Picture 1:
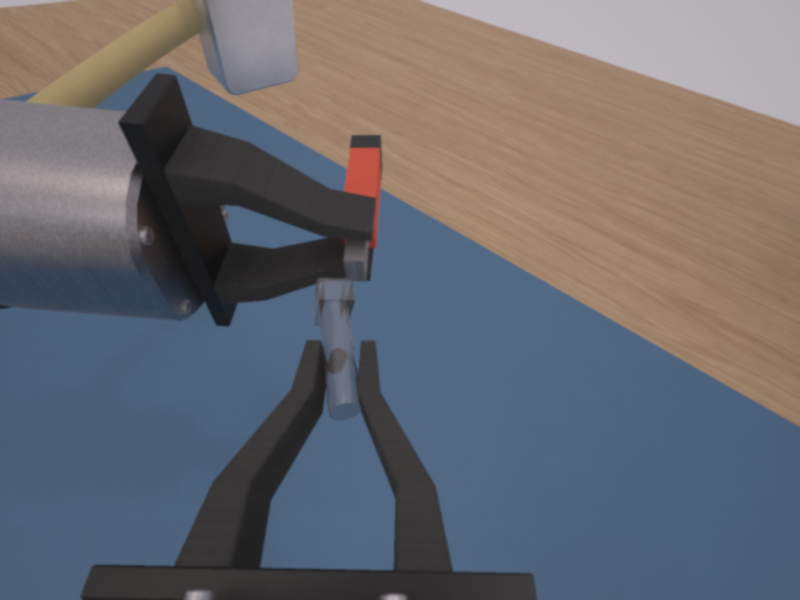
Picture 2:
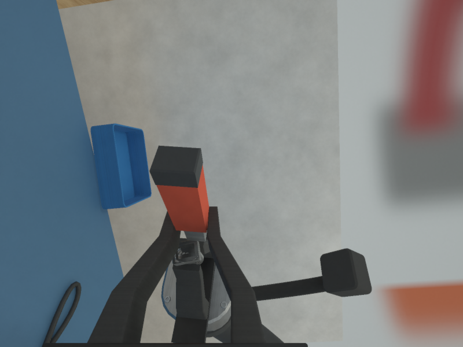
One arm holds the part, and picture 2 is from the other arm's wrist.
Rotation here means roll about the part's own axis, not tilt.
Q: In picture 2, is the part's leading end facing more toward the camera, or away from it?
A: Toward
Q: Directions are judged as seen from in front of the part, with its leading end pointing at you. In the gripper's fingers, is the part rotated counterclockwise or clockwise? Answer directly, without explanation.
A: Counterclockwise
